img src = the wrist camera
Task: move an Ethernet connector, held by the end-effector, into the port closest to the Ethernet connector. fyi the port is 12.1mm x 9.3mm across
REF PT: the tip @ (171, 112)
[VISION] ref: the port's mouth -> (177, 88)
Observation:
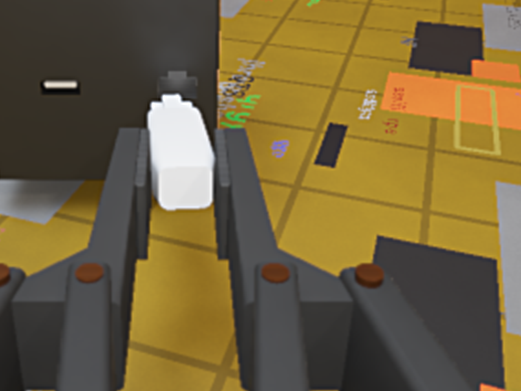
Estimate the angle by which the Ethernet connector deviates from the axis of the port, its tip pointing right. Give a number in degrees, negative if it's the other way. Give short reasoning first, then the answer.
Tip at (171, 112)
50 mm back along its center line: (183, 177)
If it were straight, that would be at (167, 208)
The difference has a component of 14.9 px right
At about 4.25 px/mm, that's 14.9 / 4.25 = 3.5 mm
Its rear end leans asin(3.5 / 50) = 4° that way, so its tip points left
=> -4
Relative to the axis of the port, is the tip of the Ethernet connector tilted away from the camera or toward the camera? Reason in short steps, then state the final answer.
If it were straight, the Ethernet connector would be seen about 27° from end-on
It's seen about 18° from end-on
Its rear end leans 27 - 18 = 9° toward the camera, so its tip points away from the camera
=> Away
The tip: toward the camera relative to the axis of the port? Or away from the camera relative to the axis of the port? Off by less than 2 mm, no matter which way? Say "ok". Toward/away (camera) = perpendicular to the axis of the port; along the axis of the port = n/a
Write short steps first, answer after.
Tip at (171, 112), port at (177, 88)
Gap along the axis ≈ 9.7 mm
Pushed straight in, it lands at (171, 98)
Its miss has a component of 10.9 px away from the camera
Scale that way ≈ 2.87 px/mm
Offset = 10.9 / 2.87 = 3.8 mm
=> Away
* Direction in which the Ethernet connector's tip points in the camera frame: [-0.07, -0.31, 0.95]
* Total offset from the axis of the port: 4.2 mm
